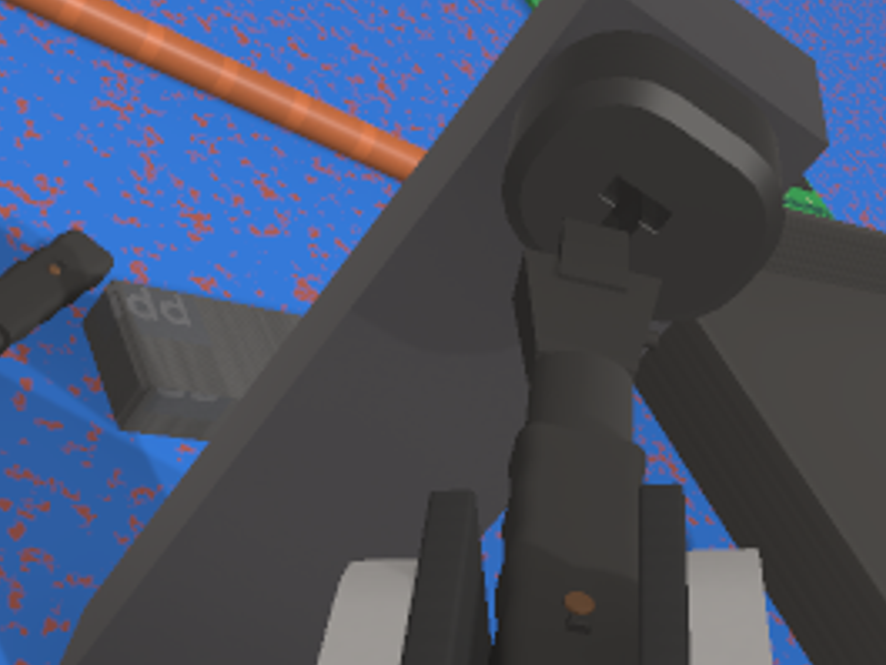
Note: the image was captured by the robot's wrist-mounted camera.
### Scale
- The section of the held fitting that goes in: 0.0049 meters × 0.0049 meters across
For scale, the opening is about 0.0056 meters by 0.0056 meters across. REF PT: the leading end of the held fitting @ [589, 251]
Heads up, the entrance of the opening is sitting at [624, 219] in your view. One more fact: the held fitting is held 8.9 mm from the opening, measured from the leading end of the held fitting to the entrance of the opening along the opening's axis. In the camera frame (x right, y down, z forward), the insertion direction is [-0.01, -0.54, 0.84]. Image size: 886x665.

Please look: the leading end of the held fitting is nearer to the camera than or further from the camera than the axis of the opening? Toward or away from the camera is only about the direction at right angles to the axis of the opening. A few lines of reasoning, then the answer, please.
Leading end at [589, 251], opening at [624, 219]
Gap along the axis ≈ 8.9 mm
Pushed straight in, it lands at [594, 198]
Its miss has a component of 18.8 px nearer to the camera
Scale that way ≈ 11.03 px/mm
Offset = 18.8 / 11.03 = 1.7 mm
Answer: nearer
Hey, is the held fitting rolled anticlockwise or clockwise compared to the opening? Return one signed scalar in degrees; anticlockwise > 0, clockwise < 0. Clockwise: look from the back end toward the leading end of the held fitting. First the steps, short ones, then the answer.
Across its leading end, its midline runs from [557, 244] to [620, 258]
Matched to the opening, that would run from [562, 234] to [615, 268]
So it's rolled about 22° anticlockwise
Answer: 22
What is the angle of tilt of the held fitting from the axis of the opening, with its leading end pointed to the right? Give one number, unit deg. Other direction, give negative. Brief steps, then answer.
Leading end at [589, 251]
30 mm back along its center line: [576, 484]
If it were straight, that would be at [566, 486]
The difference has a component of 10.3 px to the right
At about 16.32 px/mm, that's 10.3 / 16.32 = 0.6 mm
Its back end leans asin(0.6 / 30) = 1° that way, so its leading end points to the left
Answer: -1
